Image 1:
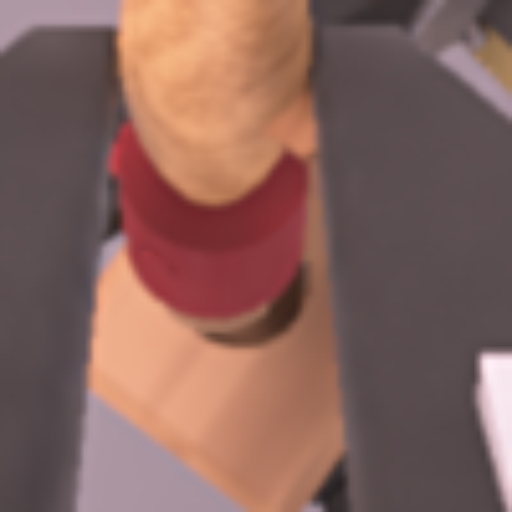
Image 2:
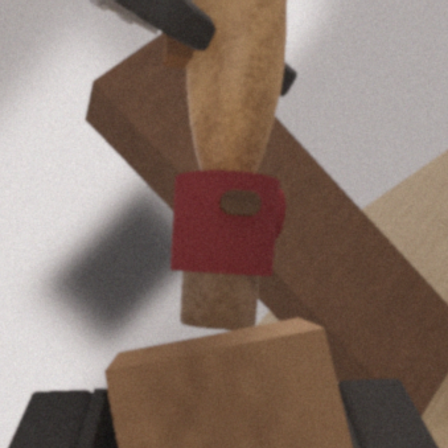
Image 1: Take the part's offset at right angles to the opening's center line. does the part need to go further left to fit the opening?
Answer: no
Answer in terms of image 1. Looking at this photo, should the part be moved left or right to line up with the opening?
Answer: It should be moved right.
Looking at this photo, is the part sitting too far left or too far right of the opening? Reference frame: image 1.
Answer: It's sitting too far left.
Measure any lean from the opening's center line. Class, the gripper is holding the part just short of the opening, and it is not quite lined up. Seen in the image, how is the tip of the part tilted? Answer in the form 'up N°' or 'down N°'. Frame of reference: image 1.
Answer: down 21.2°
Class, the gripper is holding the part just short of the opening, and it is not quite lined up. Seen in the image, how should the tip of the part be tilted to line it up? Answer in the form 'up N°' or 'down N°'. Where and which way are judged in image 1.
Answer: up 21.2°
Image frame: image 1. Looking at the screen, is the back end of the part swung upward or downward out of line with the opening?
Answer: upward
